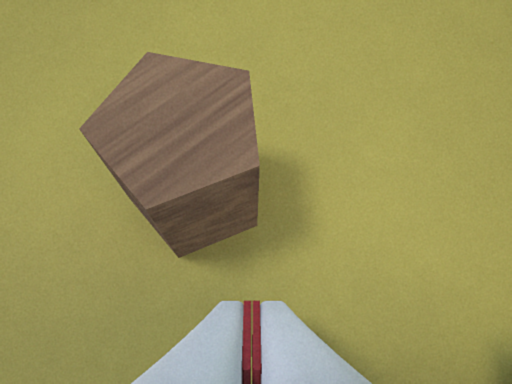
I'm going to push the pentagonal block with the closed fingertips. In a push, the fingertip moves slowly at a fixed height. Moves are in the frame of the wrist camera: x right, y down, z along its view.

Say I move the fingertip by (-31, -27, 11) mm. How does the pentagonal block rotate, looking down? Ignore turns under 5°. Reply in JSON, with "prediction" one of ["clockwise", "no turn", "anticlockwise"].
{"prediction": "clockwise"}

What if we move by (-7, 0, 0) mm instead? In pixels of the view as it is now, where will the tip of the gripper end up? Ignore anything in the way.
(220, 308)
